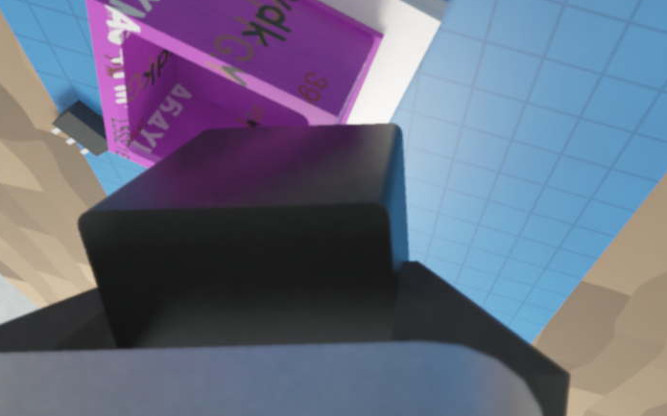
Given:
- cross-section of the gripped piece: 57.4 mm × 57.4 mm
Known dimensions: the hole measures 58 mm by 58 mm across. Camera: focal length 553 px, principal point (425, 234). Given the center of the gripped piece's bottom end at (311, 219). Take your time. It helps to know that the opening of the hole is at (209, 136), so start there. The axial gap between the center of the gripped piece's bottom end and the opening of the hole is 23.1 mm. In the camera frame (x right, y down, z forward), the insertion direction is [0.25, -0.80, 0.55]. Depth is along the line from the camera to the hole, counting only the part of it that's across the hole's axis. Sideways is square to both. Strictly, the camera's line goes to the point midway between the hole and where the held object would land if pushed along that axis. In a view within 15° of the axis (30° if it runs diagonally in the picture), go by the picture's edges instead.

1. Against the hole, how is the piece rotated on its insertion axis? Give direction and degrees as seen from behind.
Anticlockwise 29°
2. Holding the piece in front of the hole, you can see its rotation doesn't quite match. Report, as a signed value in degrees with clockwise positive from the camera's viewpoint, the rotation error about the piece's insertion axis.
-29 degrees
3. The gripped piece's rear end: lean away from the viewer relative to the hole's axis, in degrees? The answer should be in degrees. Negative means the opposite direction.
-33
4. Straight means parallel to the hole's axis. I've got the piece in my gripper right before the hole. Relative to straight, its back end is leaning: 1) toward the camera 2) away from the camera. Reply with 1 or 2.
1
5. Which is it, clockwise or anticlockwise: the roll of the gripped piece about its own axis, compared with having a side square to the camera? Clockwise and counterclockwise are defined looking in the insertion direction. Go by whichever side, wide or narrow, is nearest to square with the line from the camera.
Anticlockwise
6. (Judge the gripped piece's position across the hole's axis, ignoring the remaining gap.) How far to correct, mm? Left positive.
39.3 mm
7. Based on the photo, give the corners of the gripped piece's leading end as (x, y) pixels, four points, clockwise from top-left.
(197, 128), (402, 121), (411, 298), (234, 303)
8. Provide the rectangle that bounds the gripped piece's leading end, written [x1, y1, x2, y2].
[197, 121, 411, 303]
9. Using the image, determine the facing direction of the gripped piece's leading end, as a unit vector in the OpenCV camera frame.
[0.00, -0.42, 0.91]
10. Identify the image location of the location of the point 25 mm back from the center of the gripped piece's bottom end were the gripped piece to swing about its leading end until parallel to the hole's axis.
(279, 290)
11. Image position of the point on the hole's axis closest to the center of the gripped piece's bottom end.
(174, 188)
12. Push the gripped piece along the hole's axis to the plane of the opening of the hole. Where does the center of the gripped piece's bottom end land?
(337, 163)
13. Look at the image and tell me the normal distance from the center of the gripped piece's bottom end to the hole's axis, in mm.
44.9
